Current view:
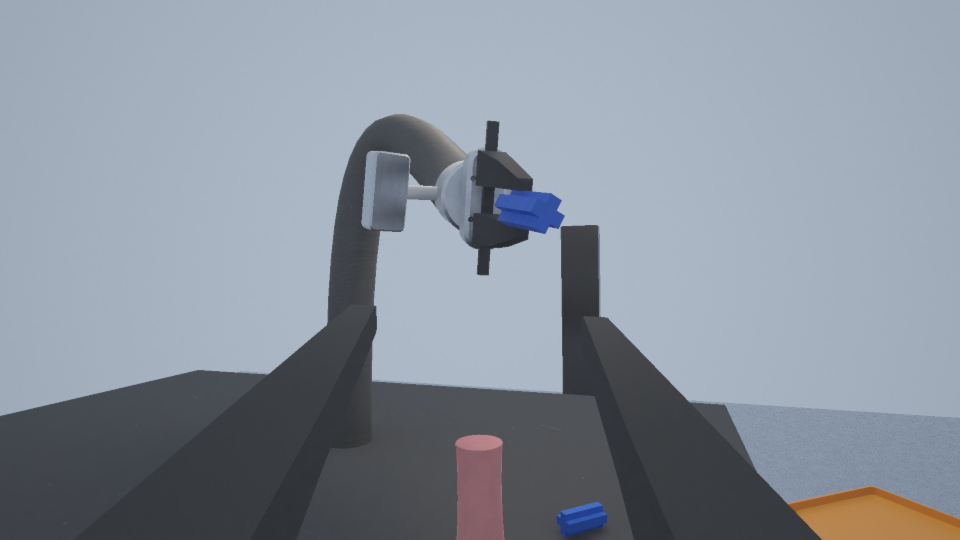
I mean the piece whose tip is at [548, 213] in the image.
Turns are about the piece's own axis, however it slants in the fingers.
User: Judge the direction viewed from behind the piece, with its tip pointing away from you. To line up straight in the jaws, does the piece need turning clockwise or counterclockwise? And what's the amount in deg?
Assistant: 25° clockwise

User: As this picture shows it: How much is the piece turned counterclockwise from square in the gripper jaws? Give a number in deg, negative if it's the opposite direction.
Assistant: -25
